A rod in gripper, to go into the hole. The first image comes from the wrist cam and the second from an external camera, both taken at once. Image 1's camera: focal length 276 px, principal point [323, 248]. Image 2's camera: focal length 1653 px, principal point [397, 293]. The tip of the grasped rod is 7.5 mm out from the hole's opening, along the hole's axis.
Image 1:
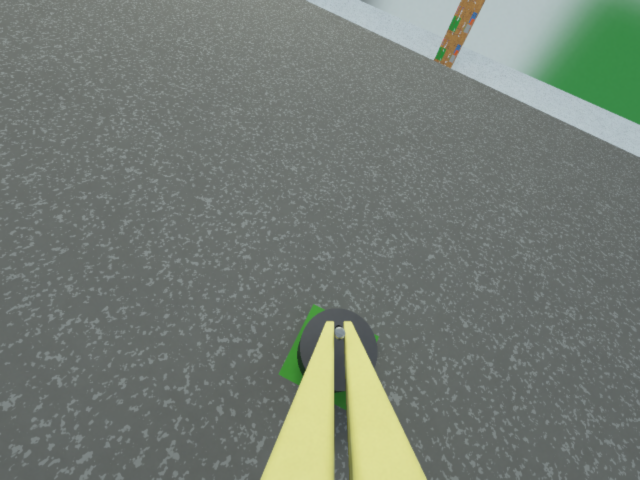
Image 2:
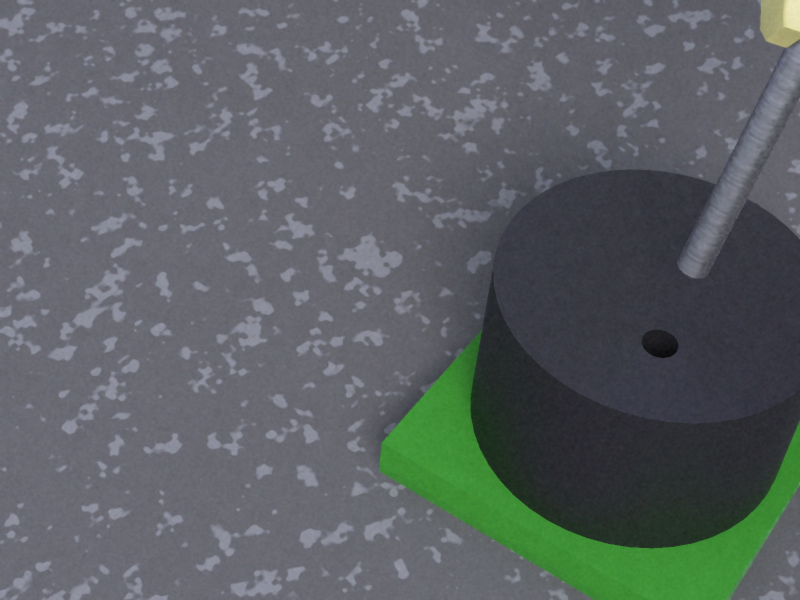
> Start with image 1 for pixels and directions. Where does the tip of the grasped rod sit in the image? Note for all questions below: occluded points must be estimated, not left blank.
[338, 336]
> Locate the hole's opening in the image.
[338, 329]
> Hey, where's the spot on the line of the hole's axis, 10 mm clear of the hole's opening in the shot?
[342, 324]
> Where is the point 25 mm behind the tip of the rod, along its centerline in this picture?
[338, 335]
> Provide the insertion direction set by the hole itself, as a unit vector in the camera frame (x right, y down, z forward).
[-0.14, 0.49, 0.86]
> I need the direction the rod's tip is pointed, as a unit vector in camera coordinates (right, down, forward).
[0.04, 0.33, 0.94]
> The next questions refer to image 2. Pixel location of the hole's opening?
[659, 343]
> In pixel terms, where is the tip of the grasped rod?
[690, 270]
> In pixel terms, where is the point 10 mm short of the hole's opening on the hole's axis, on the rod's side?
[676, 289]
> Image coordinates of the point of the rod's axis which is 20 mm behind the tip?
[758, 139]
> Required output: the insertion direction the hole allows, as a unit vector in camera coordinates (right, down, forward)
[-0.08, 0.67, 0.74]
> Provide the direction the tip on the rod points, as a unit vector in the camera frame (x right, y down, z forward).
[-0.28, 0.75, 0.60]
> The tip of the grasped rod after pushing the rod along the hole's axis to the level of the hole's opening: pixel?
[678, 311]
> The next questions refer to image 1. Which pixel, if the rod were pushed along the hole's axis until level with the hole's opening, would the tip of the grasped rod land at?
[335, 339]
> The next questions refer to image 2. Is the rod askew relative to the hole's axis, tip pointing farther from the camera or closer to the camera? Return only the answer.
Closer
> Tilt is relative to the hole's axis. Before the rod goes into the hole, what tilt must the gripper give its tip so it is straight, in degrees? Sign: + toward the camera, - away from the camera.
-12°
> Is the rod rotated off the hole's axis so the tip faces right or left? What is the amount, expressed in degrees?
9° left
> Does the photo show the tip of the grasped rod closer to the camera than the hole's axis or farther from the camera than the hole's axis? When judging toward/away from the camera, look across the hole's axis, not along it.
Farther
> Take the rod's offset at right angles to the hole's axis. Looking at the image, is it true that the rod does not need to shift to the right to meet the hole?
Yes
